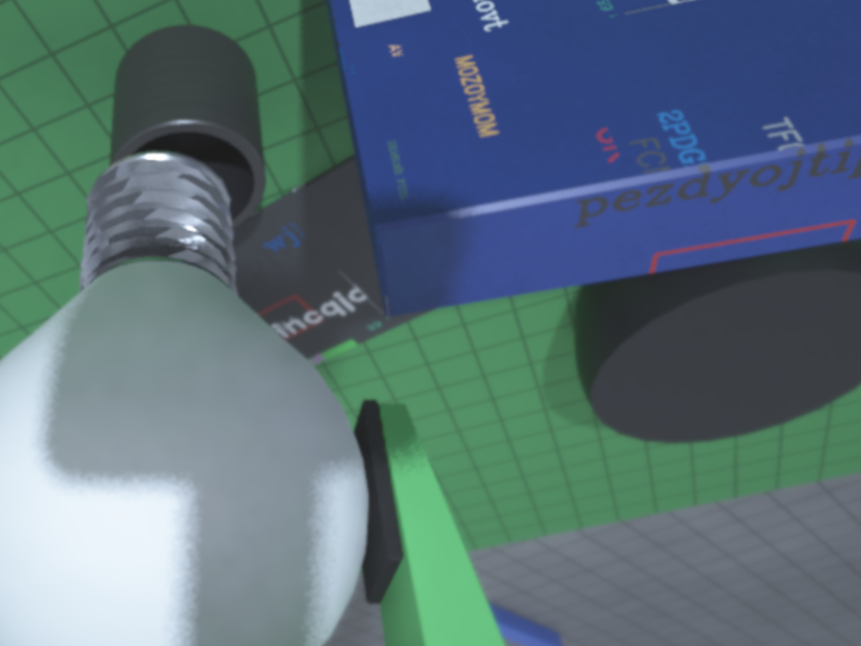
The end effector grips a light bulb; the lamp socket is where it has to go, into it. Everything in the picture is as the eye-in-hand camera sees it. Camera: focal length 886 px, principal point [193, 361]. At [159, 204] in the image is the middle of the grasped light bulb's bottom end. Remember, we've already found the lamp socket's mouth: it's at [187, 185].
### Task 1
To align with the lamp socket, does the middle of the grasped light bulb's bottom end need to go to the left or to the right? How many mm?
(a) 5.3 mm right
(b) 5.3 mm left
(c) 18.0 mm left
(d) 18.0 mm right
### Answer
a
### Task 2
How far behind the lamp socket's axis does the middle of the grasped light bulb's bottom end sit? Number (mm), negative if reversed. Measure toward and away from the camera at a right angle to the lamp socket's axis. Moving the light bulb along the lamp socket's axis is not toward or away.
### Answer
-10.2
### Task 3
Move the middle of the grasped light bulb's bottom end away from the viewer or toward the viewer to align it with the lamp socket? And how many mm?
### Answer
away, 10.2 mm
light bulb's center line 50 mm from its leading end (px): [156, 445]
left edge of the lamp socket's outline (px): [120, 185]
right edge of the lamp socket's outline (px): [254, 185]
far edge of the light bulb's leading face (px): [160, 251]
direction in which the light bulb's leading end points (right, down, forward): [-0.02, -0.80, 0.60]
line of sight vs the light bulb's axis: 43°
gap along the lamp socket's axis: 16.4 mm
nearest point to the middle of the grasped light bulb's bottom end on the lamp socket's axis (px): [188, 245]
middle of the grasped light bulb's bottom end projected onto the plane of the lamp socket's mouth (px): [159, 144]
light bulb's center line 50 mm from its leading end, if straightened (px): [156, 445]
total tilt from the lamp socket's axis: 0°
